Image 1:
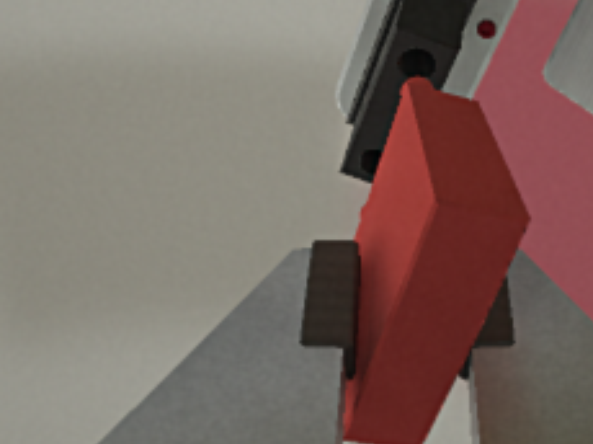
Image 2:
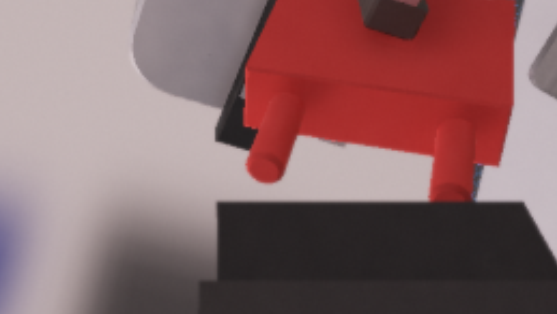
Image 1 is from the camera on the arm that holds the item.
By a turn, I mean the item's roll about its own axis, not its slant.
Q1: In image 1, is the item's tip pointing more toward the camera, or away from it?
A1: away
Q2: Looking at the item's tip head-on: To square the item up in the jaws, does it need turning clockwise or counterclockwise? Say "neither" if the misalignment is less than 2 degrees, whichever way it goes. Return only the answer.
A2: clockwise
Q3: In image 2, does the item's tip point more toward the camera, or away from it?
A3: toward
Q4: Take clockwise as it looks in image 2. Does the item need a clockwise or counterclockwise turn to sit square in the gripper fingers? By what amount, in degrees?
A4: clockwise, 17.7 degrees
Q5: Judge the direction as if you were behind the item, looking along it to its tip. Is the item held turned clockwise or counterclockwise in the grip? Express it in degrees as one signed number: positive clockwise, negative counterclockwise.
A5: 17.7
